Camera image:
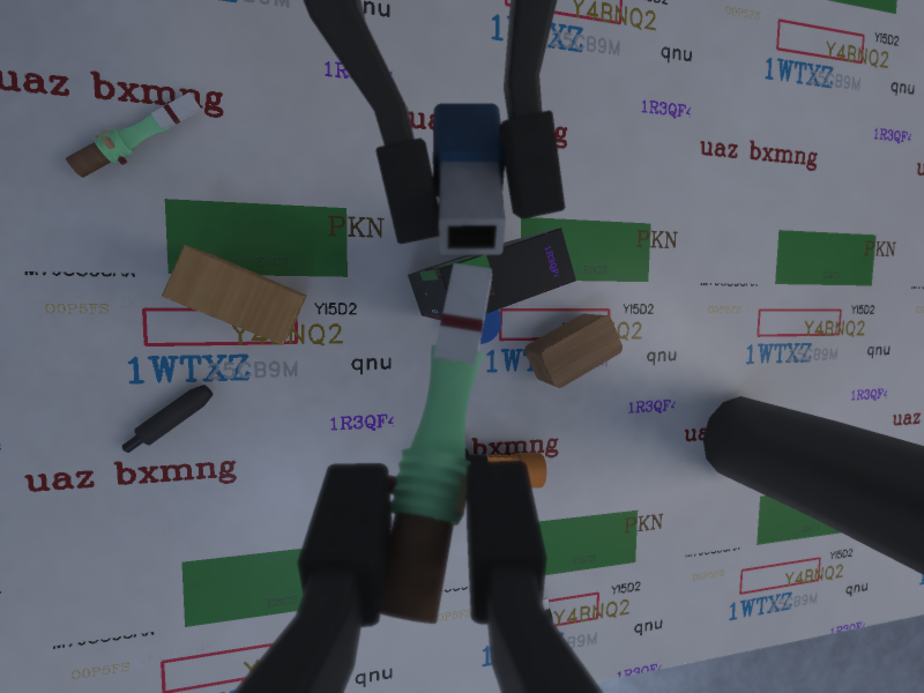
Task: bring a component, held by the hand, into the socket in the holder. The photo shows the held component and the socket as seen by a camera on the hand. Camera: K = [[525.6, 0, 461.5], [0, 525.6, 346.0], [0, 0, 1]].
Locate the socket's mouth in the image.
(471, 237)
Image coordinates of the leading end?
(472, 271)
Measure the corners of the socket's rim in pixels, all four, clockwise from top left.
(449, 226), (495, 226), (493, 247), (449, 247)
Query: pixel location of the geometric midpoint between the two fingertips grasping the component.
(428, 493)
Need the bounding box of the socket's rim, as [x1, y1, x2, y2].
[449, 226, 495, 247]
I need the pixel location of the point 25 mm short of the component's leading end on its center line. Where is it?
(451, 379)
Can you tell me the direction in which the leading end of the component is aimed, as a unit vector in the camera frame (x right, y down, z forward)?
[0.17, -0.90, 0.39]
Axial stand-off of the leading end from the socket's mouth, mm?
4 mm
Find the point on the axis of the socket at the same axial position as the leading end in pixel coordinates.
(472, 252)
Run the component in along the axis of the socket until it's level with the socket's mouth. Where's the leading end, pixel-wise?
(472, 256)
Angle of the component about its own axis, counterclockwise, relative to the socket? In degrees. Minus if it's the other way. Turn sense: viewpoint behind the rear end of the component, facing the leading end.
0
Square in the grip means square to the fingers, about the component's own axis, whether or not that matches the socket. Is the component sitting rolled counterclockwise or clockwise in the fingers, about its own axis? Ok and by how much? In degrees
1° counterclockwise
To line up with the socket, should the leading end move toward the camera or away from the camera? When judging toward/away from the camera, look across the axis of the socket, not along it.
toward
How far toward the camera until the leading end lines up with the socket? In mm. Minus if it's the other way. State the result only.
6
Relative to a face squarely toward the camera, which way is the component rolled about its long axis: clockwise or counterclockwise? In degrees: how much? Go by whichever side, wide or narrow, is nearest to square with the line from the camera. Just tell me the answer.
5° counterclockwise
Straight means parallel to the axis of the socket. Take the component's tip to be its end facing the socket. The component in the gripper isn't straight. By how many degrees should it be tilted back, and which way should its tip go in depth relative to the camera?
13°, tip away from the camera
